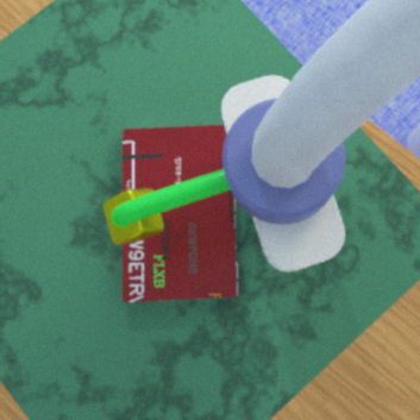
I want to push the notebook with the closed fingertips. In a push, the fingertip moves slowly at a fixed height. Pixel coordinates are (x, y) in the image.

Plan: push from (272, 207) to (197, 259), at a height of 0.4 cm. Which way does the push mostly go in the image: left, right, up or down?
left

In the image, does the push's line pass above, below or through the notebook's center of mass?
Below it

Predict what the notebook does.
It slides, and turns clockwise by about 25° (seen from above).
